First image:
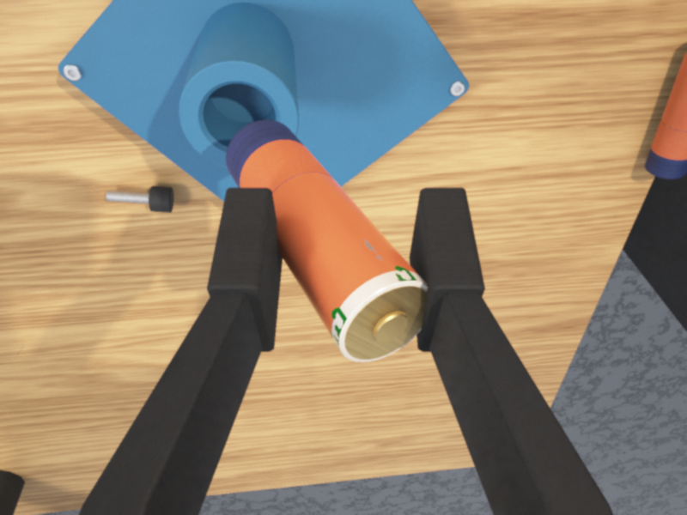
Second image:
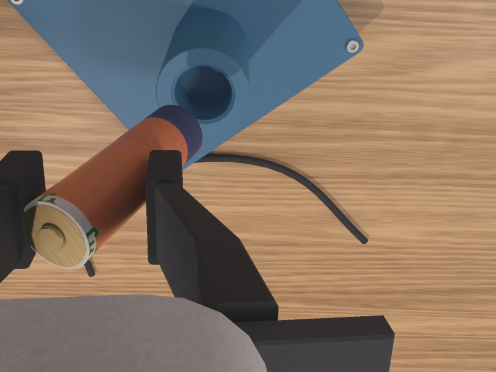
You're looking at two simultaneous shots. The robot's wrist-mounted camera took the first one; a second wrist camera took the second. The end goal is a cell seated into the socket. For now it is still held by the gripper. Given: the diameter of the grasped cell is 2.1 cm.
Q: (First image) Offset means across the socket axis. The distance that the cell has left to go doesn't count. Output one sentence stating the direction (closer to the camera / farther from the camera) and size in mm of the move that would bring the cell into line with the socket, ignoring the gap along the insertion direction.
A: Move it 4.7 mm farther from the camera.
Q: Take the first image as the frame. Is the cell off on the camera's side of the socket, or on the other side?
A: the camera's side
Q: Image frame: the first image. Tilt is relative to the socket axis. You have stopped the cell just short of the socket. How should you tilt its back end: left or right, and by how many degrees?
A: Left, 20.9°
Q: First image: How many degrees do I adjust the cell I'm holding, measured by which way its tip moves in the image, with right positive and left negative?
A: 20.9°
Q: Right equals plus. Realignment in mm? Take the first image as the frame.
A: -7.3 mm
